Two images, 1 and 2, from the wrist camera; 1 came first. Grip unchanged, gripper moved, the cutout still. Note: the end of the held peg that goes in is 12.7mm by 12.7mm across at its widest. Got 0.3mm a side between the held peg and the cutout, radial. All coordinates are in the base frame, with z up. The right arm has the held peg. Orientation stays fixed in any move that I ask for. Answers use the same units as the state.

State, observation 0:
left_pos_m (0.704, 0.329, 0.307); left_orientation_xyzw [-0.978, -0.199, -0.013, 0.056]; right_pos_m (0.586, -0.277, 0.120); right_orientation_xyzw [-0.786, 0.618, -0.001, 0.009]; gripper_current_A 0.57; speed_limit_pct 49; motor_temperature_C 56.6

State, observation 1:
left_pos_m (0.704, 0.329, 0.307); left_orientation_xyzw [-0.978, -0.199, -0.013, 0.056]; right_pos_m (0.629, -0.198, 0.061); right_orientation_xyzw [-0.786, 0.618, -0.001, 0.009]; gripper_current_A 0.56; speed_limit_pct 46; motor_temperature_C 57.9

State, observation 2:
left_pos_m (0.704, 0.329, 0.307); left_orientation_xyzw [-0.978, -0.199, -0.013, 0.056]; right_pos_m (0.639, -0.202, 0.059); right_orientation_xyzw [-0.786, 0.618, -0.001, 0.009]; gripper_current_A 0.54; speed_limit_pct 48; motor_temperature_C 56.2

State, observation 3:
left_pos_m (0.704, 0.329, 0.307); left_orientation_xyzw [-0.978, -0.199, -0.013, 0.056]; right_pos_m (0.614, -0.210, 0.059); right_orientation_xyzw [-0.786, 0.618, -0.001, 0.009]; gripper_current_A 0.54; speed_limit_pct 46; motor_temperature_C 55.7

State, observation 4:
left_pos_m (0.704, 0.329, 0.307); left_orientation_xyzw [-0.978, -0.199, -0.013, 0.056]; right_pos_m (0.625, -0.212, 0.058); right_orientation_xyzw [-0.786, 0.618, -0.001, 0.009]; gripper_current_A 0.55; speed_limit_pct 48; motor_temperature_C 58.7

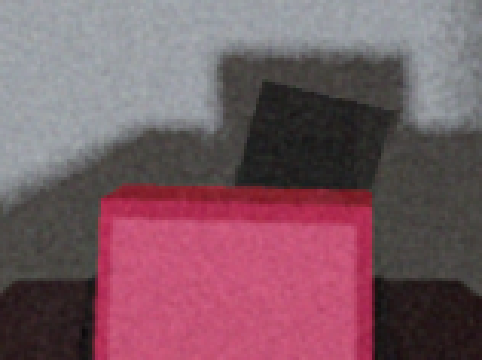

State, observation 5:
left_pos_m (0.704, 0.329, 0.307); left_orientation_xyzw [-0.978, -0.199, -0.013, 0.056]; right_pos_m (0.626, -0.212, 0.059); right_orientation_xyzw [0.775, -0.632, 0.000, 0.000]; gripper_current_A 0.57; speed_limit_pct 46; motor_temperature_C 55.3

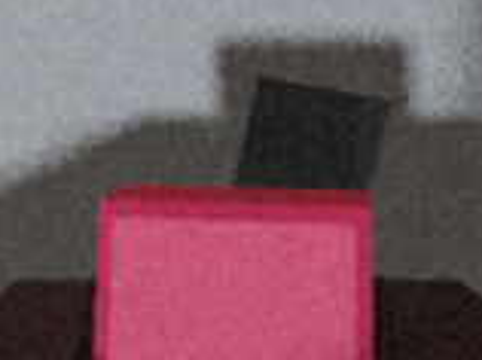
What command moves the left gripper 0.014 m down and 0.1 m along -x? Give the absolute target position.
(0.604, 0.329, 0.293)
